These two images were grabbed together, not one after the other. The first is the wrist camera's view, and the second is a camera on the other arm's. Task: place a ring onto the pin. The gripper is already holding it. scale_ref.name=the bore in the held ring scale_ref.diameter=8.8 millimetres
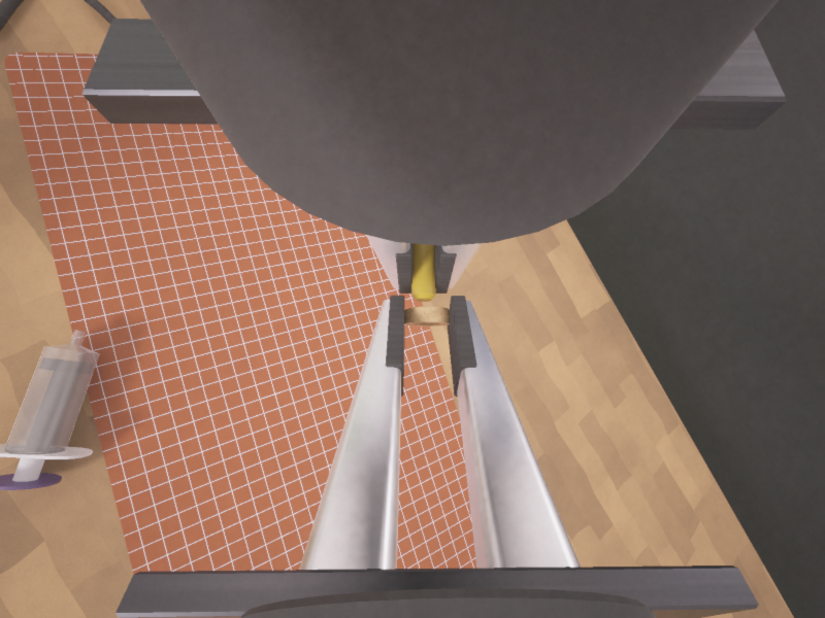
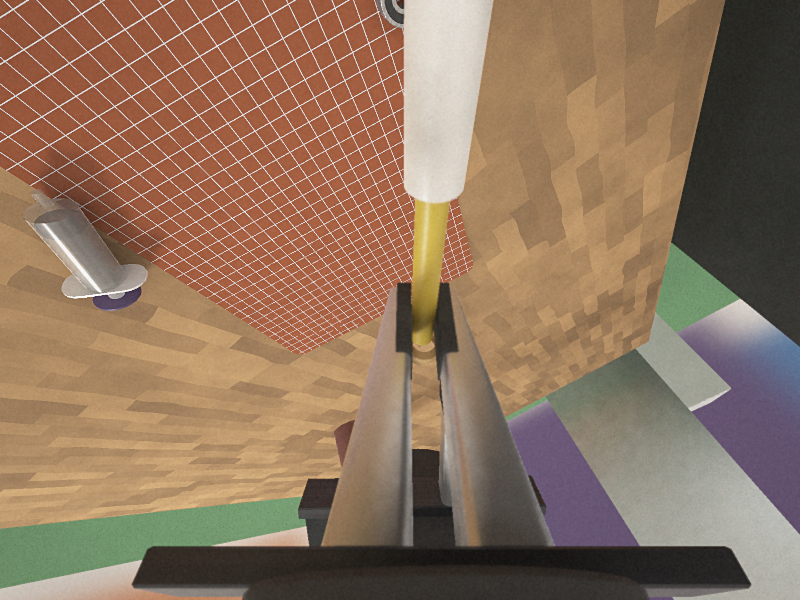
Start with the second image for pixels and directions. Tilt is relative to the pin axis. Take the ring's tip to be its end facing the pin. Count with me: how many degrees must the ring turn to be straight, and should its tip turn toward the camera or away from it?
5 degrees, away from the camera.

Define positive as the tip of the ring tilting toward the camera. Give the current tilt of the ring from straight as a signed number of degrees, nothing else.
5

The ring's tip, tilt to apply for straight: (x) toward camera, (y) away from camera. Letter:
y

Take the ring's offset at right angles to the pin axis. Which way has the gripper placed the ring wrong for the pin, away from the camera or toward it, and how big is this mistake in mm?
Away from the camera, 0.8 mm.

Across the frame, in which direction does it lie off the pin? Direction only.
right
